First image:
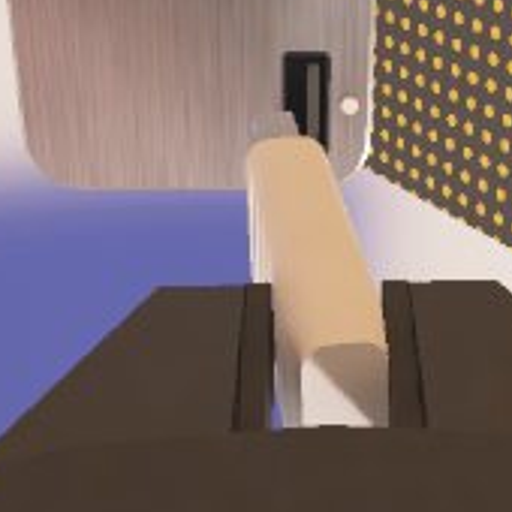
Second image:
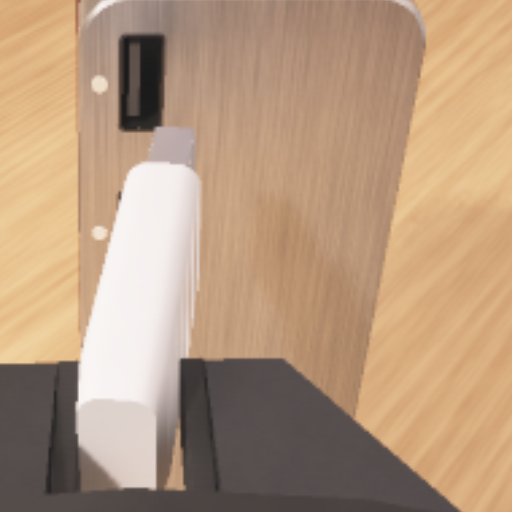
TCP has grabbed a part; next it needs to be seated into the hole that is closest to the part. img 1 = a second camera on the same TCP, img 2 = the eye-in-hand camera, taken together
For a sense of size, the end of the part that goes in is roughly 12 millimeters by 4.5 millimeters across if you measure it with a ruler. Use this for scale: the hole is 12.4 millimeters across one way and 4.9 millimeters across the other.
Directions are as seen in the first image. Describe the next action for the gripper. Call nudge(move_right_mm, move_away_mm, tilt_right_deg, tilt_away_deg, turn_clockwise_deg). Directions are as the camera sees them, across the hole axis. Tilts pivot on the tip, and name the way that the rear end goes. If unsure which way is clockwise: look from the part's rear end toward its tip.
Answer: nudge(3.5, 1.1, -8, 0, 2)

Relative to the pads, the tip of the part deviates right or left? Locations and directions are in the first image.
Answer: Left
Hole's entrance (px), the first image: [305, 104]
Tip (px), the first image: [272, 164]
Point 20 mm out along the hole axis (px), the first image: [305, 173]
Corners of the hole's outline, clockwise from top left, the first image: [285, 54], [327, 55], [325, 152], [285, 152]
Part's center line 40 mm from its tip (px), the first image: [329, 366]
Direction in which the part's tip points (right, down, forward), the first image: [-0.11, -0.51, 0.85]
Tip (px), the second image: [174, 174]
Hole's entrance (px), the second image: [141, 83]
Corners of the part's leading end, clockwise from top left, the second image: [155, 125], [195, 126], [193, 220], [155, 218]
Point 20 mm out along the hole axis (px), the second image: [144, 163]
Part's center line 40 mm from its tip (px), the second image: [129, 402]
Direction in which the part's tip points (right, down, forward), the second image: [0.16, -0.65, 0.74]
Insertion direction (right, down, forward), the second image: [0.02, -0.66, 0.75]
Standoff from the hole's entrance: 20.3 mm
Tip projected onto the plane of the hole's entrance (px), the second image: [168, 92]
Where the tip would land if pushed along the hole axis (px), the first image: [276, 95]
